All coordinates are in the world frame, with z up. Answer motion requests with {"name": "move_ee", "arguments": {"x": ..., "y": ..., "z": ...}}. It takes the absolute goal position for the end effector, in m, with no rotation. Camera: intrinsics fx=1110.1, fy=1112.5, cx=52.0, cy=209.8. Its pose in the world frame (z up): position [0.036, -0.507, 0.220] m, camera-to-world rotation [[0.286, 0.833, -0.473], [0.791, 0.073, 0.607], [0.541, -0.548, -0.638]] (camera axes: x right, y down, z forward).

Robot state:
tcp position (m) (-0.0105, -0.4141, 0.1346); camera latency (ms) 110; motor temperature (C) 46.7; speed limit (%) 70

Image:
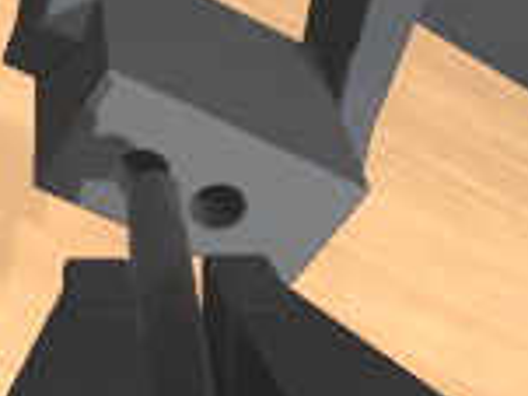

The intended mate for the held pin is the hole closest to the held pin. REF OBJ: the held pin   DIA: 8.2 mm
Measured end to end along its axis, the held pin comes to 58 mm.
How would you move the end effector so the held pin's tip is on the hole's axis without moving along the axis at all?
{"name": "move_ee", "arguments": {"x": -0.0093, "y": -0.4133, "z": 0.1310}}

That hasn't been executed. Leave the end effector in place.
{"name": "move_ee", "arguments": {"x": -0.0105, "y": -0.4141, "z": 0.1346}}
